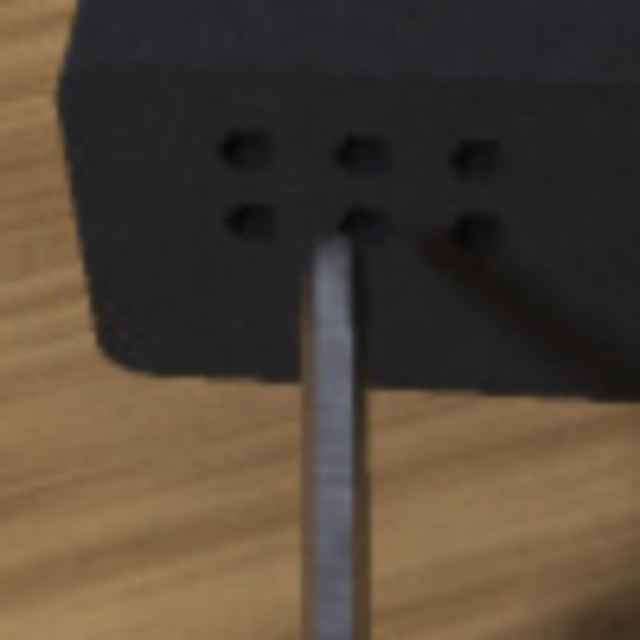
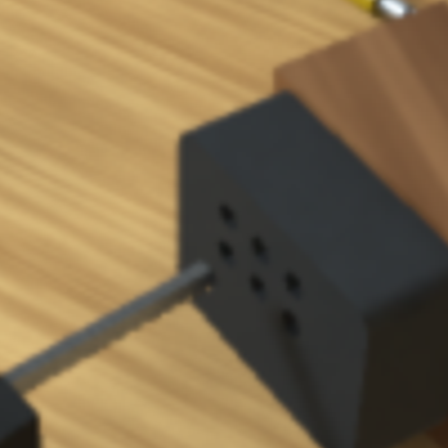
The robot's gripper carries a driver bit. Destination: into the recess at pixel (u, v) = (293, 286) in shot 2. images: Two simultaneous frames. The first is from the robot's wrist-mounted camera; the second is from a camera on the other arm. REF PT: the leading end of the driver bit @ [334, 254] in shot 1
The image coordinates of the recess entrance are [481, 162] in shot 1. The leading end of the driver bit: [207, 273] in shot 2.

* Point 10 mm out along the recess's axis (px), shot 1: [471, 278]
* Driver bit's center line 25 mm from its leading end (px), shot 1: [335, 578]
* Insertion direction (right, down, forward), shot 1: [0.13, -0.76, 0.63]
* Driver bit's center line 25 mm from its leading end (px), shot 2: [53, 361]
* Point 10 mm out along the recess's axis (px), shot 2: [229, 316]
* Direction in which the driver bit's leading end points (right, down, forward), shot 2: [0.76, -0.45, 0.47]
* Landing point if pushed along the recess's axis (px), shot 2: [254, 252]
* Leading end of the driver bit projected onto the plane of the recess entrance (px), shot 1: [345, 170]
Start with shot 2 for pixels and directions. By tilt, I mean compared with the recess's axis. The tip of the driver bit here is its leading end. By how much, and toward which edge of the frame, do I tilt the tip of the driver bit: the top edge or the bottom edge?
4° toward the bottom edge
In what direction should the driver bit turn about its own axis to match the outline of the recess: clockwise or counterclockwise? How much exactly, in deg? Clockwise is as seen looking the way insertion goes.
Can't tell exactly from this view: probably between 21° clockwise and 8° counterclockwise. A closer look or another angle would help.
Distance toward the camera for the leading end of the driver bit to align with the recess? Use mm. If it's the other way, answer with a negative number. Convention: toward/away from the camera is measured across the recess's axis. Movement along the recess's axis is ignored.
6.5
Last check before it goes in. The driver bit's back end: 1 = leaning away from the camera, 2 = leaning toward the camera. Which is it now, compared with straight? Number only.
2
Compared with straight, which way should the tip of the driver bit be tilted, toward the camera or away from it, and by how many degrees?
Toward the camera, 4°
